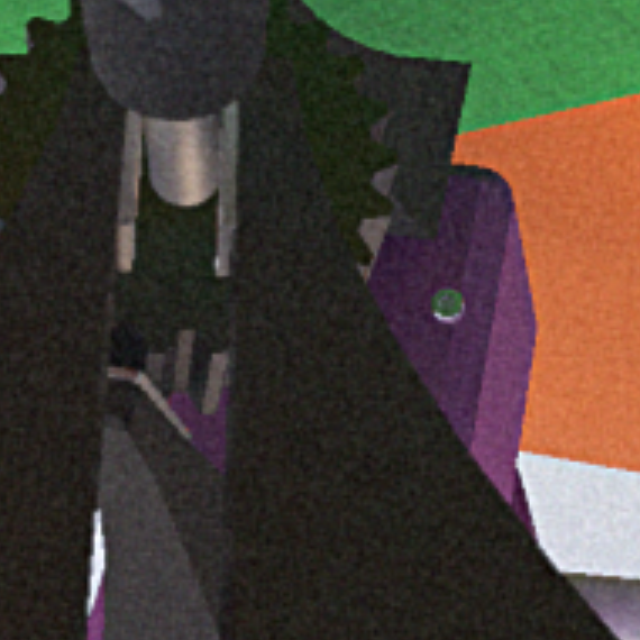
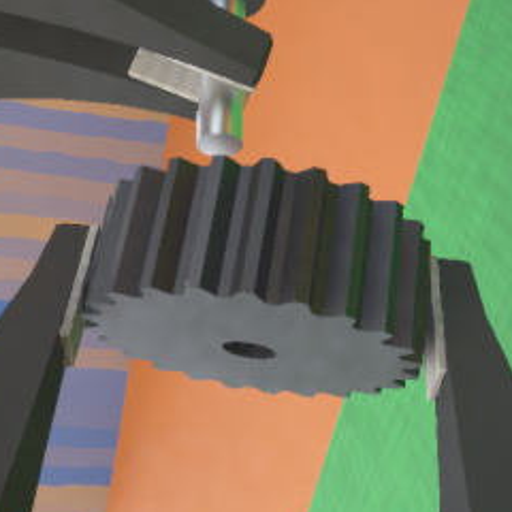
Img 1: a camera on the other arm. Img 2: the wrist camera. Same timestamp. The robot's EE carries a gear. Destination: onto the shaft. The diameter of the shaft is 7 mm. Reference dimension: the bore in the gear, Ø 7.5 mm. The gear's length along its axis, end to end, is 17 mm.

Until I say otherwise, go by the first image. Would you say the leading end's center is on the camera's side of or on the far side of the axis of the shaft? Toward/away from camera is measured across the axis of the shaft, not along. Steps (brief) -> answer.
The first image: leading end at (182, 144), shaft at (185, 170)
The second image: leading end at (268, 233), shaft at (219, 145)
Let g be the gap along the axis, d the offset away from the first image's camera, and s the offset to the right in the first image
s ≈ -0.1 mm
In the first image it looks -2.8 mm out along the axis: 0.35 g - 0.94 d = -2.8
In the second image it looks 12.6 mm out along the axis: 0.86 g + 0.16 d - 0.48 s = 12.6
Solving: g = 13.1 mm, d = 7.9 mm
Answer: far side

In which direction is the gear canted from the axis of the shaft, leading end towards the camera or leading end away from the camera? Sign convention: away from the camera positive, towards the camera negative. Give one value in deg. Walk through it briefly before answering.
Leading end at (182, 144)
10 mm back along its center line: (178, 187)
If it were straight, that would be at (184, 176)
The difference has a component of 10.6 px towards the camera
At about 8.38 px/mm, that's 10.6 / 8.38 = 1.3 mm
Its tail end leans asin(1.3 / 10) = 7° that way, so its leading end points away from the camera
Answer: +7

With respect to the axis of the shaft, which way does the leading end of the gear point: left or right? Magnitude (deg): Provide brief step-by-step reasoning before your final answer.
Leading end at (182, 144)
10 mm back along its center line: (178, 187)
If it were straight, that would be at (184, 176)
The difference has a component of 7.4 px left
At about 8.8 px/mm, that's 7.4 / 8.8 = 0.8 mm
Its tail end leans asin(0.8 / 10) = 5° that way, so its leading end points right
Answer: right, 5°
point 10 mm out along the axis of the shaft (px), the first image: (187, 205)
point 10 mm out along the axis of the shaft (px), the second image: (217, 204)
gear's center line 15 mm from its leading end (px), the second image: (251, 333)
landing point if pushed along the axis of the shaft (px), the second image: (268, 155)
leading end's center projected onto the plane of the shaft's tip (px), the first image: (179, 95)

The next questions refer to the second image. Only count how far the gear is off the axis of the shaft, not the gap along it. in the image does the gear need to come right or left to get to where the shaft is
left
